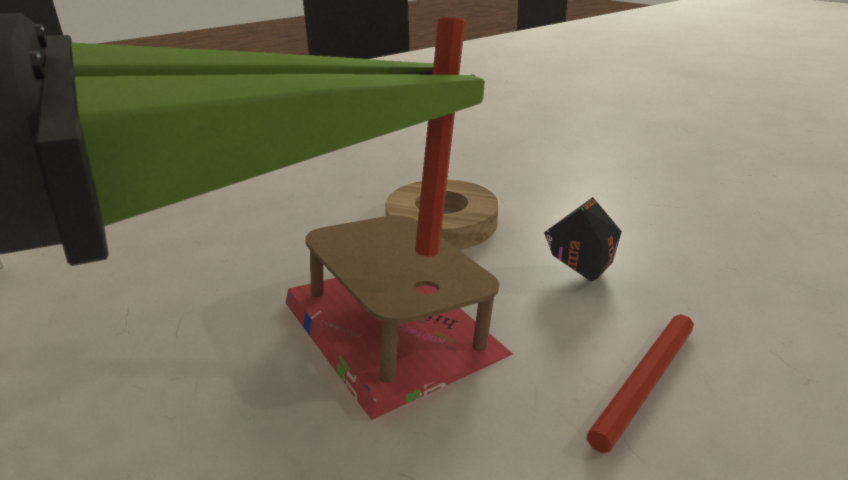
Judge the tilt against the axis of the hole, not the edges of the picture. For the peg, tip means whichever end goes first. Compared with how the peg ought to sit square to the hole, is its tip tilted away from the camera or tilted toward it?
Toward it
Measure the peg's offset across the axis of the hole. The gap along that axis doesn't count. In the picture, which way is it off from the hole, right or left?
left
